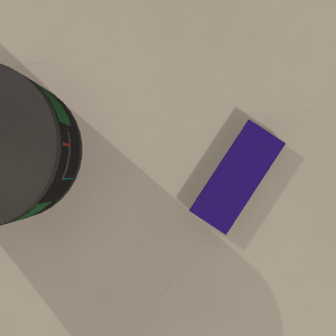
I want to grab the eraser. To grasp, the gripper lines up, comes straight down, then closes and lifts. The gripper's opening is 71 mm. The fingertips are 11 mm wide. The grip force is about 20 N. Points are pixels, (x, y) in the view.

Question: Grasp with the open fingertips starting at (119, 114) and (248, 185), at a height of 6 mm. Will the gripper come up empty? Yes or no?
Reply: Yes
